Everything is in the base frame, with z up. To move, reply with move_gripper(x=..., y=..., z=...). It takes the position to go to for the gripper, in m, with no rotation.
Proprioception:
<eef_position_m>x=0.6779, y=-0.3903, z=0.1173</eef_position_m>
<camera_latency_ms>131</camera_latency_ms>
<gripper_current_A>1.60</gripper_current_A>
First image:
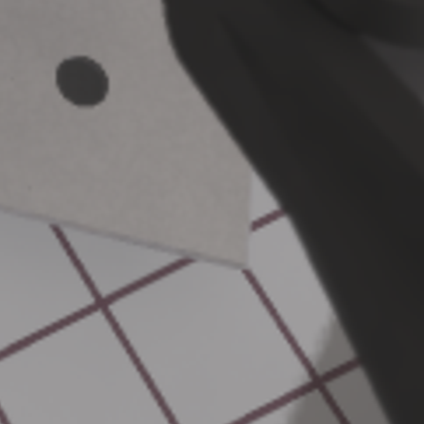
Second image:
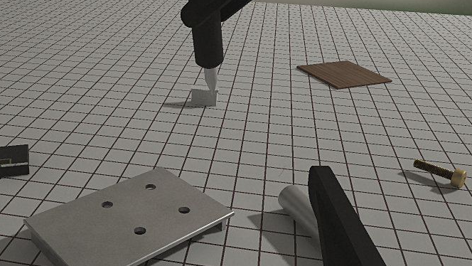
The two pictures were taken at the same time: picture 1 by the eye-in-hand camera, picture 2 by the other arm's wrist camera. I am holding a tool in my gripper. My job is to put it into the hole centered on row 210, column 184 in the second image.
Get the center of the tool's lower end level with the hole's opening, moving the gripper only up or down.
move_gripper(x=0.6779, y=-0.3903, z=0.0489)

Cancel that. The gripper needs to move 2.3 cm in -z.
move_gripper(x=0.6779, y=-0.3903, z=0.0943)
